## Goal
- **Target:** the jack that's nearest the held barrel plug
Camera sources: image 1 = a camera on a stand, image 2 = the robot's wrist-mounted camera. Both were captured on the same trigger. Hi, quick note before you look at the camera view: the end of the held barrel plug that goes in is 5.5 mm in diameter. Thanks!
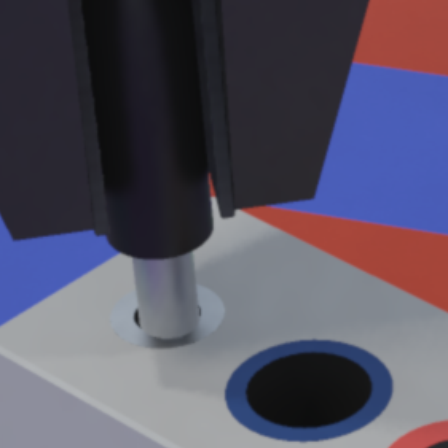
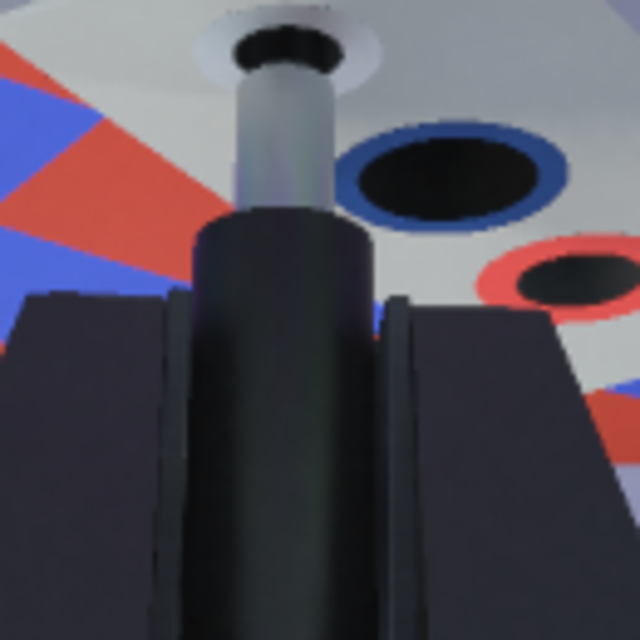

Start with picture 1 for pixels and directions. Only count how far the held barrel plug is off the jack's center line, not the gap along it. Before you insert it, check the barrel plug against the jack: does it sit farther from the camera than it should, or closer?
Closer
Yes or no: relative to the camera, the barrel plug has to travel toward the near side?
No
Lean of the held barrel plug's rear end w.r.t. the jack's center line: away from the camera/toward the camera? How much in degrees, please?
0°
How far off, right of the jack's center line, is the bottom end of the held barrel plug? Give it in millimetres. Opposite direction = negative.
0.2
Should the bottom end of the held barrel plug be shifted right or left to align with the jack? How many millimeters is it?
0.2 mm left
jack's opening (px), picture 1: (167, 314)
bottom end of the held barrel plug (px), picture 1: (170, 327)
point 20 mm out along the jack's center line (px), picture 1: (146, 132)
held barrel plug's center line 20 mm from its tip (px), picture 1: (150, 144)
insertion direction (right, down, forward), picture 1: [0.03, 0.79, 0.62]
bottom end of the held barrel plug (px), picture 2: (285, 77)
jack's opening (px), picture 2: (288, 54)
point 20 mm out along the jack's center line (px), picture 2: (283, 376)
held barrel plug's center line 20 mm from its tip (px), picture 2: (281, 396)
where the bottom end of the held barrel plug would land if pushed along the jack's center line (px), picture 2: (285, 75)
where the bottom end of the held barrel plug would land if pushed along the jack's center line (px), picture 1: (170, 329)
